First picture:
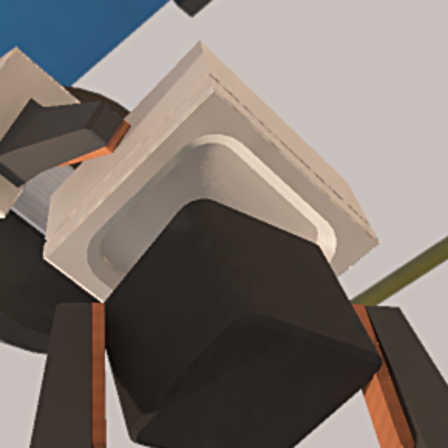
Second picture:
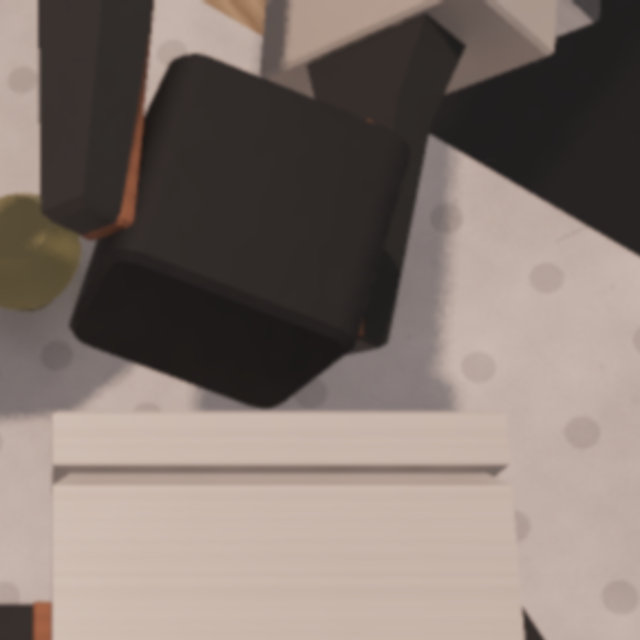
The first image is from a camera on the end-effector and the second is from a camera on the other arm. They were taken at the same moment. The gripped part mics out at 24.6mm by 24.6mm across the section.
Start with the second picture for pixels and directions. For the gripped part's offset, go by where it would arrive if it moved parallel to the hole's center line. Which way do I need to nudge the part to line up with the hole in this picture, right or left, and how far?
Right, 3.8 mm

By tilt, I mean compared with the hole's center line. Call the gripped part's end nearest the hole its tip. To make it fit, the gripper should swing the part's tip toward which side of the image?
Right

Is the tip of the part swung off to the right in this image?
No.
